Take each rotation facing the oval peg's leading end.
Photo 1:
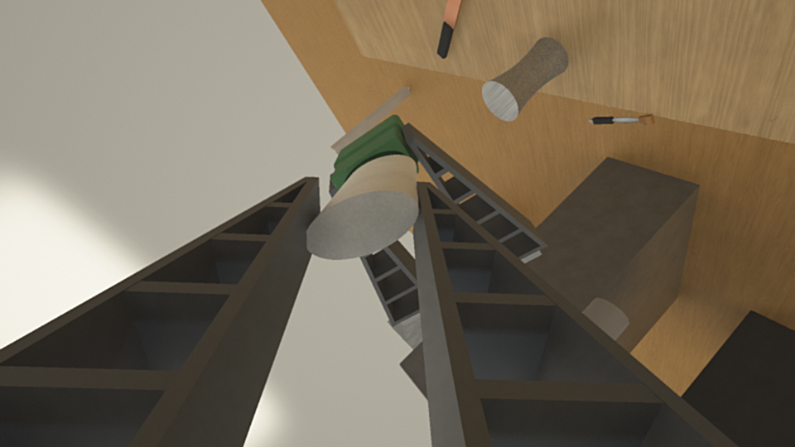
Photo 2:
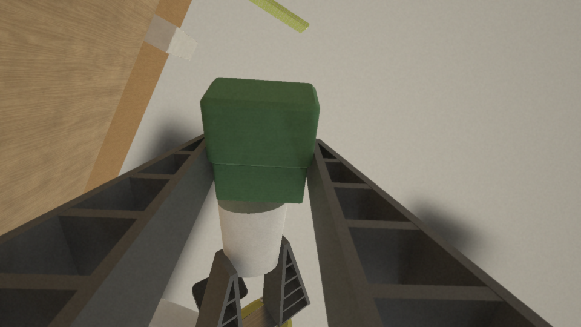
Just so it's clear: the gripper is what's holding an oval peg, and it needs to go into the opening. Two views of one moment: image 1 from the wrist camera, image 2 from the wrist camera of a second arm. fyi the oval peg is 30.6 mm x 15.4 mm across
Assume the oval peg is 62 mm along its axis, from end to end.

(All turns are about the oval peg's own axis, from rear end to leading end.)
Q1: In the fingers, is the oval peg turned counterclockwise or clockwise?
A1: clockwise
